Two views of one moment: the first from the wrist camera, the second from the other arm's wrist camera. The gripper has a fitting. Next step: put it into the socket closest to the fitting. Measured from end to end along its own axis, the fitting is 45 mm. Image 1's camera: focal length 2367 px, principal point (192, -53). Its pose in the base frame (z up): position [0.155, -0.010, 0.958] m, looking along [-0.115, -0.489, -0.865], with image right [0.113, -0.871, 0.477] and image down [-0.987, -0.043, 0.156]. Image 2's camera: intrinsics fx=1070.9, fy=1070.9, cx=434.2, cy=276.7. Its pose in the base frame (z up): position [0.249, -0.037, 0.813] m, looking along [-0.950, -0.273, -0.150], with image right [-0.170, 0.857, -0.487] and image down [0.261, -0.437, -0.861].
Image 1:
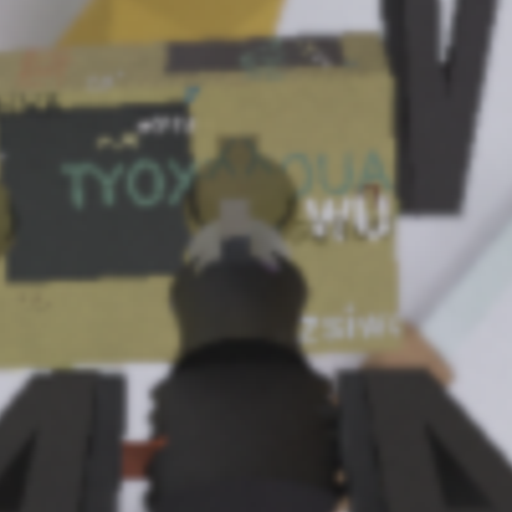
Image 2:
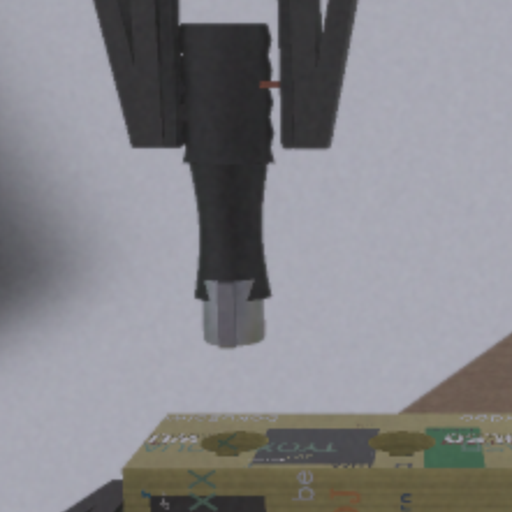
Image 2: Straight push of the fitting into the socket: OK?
Yes. It's lined up and straight, so push it straight in.
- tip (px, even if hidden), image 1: (237, 266)
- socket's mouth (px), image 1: (241, 205)
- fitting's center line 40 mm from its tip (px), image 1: (243, 474)
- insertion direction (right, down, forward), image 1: [0.01, -0.21, 0.98]
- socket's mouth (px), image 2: (234, 441)
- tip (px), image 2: (234, 339)
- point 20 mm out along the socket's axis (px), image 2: (230, 310)
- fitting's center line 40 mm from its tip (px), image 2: (225, 62)
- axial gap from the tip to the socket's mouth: 15.7 mm
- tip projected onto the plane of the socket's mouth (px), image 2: (237, 441)
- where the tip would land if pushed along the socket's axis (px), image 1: (236, 206)
